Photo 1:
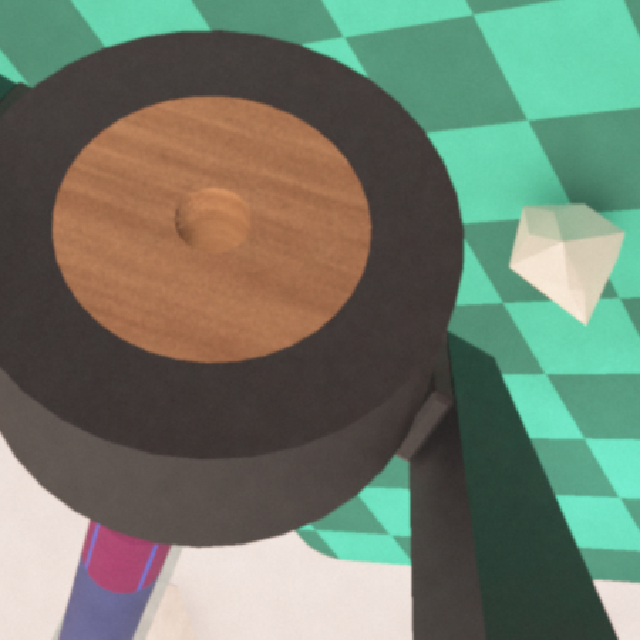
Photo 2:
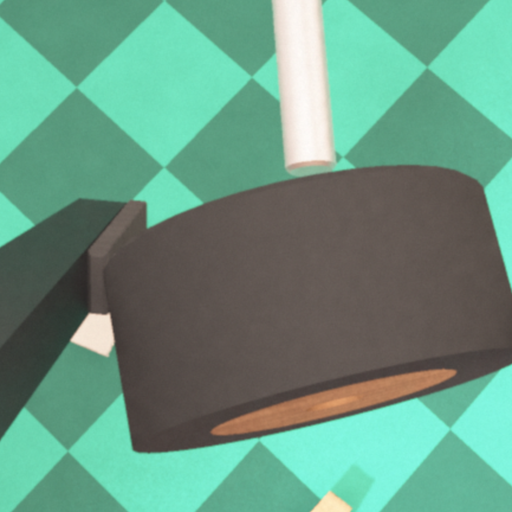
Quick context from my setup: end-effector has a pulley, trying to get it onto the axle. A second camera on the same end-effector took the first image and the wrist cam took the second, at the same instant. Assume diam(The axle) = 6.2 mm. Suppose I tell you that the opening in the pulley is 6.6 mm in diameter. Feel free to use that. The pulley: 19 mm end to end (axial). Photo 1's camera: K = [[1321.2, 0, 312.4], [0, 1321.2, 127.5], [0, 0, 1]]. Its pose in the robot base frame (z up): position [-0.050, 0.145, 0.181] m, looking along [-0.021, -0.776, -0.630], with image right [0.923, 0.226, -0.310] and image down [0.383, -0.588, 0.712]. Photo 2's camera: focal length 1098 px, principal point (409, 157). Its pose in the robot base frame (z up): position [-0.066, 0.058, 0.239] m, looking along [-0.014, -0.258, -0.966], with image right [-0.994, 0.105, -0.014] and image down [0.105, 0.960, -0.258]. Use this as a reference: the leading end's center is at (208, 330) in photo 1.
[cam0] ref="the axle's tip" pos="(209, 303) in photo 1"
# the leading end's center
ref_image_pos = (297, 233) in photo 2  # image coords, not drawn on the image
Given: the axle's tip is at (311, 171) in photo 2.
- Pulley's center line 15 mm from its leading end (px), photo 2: (327, 364)
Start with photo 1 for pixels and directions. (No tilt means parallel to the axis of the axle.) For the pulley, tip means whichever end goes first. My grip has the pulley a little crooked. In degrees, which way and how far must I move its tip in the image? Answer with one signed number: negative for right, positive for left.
8°
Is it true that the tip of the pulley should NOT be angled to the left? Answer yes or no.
no
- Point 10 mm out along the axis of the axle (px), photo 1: (225, 254)
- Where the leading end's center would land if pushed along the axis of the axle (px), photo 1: (193, 372)
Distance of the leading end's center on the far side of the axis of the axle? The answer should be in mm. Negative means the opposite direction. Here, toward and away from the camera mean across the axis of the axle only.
-8.3
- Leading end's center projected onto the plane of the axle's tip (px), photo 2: (291, 154)
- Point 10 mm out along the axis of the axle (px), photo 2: (318, 252)
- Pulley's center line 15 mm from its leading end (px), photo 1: (212, 246)
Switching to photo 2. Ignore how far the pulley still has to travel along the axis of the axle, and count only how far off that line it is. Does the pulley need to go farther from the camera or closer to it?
Farther from the camera, by 8.0 mm.
